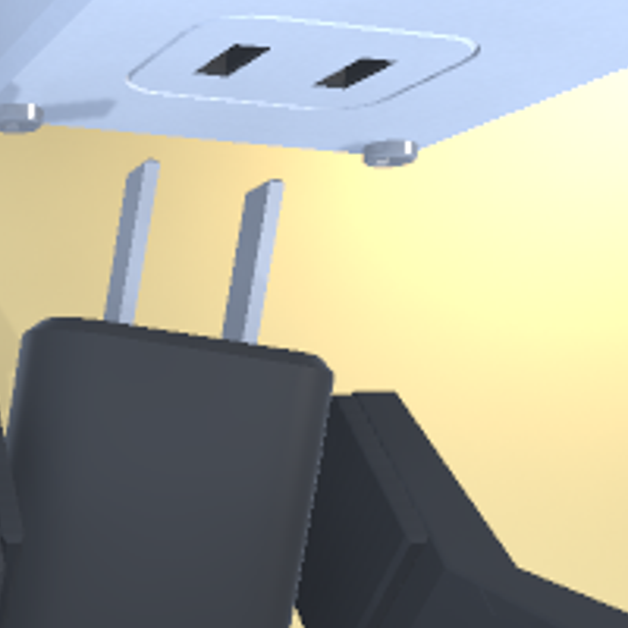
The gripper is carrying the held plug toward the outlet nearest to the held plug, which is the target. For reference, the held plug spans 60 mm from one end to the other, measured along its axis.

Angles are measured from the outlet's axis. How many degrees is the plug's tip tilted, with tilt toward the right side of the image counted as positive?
5.9°
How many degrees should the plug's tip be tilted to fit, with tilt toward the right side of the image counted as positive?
-5.9°
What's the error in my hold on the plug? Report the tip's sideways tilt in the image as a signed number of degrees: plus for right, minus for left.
5.9°
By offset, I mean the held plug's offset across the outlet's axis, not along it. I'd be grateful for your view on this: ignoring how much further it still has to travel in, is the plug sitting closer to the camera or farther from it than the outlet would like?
farther
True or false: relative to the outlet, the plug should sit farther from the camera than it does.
False
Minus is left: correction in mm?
7.6 mm
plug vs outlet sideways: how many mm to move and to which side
7.6 mm, right
